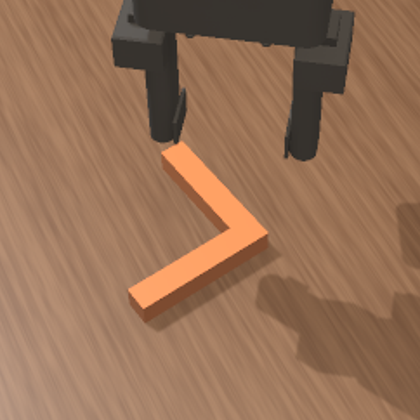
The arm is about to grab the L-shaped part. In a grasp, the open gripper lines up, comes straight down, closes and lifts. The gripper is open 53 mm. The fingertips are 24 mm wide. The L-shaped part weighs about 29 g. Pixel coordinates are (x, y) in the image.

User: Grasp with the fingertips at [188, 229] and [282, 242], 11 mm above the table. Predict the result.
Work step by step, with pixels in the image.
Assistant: Way in: clear.
The fingers overlap it by 4 mm from their tips.
Width at the pads: 33 mm
Once gripped, the pads press on it about 20° from head-on.
Weight: about 29 g
Center of mass: [202, 232], 21 mm horizontally from the middle of where it's gripped
The pads can hold that.
Answer: It's held firmly, and lifts cleanly.
